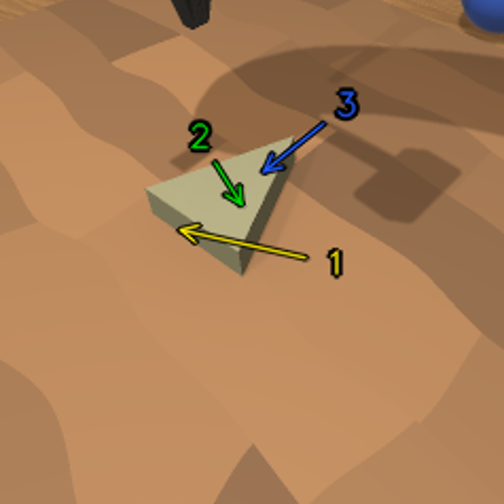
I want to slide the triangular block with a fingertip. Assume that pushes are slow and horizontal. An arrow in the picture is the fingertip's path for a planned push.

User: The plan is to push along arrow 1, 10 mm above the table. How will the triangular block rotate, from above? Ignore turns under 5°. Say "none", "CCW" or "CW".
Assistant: CW
